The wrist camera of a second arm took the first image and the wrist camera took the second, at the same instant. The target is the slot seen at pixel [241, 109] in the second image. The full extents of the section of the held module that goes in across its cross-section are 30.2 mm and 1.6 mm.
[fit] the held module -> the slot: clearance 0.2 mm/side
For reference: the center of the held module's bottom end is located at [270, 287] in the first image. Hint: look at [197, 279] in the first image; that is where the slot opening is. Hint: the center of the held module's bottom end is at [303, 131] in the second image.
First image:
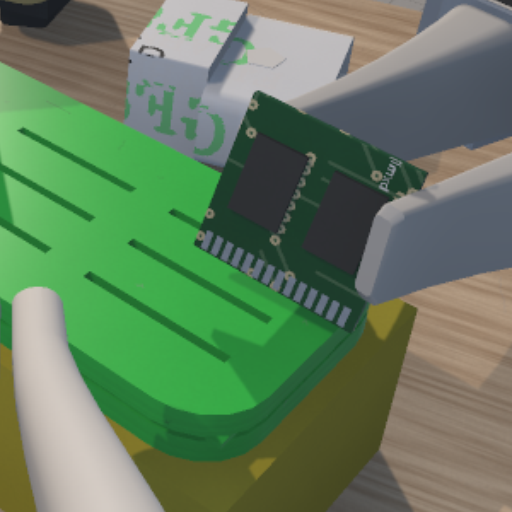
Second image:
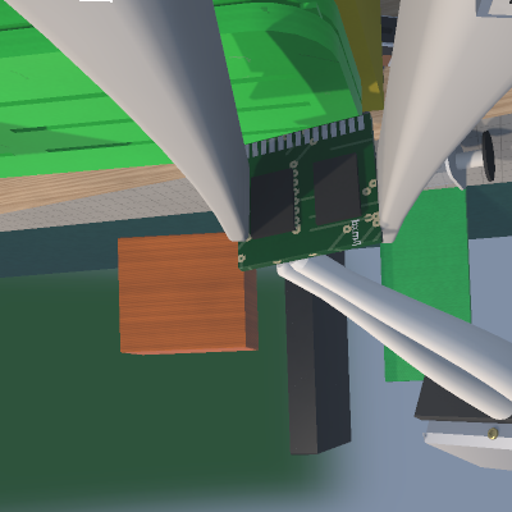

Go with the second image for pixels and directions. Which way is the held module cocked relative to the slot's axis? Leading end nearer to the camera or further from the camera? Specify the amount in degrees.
further, 18°
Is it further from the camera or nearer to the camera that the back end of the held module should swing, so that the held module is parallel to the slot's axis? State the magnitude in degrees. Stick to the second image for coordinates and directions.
further, 18°
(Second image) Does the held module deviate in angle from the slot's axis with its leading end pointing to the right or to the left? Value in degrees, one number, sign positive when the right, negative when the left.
0
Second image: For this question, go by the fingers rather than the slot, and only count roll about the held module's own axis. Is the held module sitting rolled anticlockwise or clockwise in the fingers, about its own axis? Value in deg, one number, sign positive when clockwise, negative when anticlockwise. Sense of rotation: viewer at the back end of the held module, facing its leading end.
-20
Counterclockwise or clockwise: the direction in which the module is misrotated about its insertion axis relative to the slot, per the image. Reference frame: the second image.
counterclockwise
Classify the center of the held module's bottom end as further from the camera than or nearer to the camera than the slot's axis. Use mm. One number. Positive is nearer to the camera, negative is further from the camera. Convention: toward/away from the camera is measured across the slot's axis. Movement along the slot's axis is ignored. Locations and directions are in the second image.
4.6
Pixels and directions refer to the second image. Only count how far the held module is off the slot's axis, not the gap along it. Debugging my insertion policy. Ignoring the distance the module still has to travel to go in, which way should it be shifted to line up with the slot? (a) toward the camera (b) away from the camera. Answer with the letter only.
b
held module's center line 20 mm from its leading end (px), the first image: [314, 186]
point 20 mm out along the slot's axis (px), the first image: [209, 190]
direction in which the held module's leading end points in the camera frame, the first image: [-0.28, 0.88, 0.38]
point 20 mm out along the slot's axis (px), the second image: [244, 200]
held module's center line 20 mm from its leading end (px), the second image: [307, 211]
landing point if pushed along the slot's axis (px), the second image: [302, 102]
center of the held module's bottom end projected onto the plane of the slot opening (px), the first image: [266, 314]
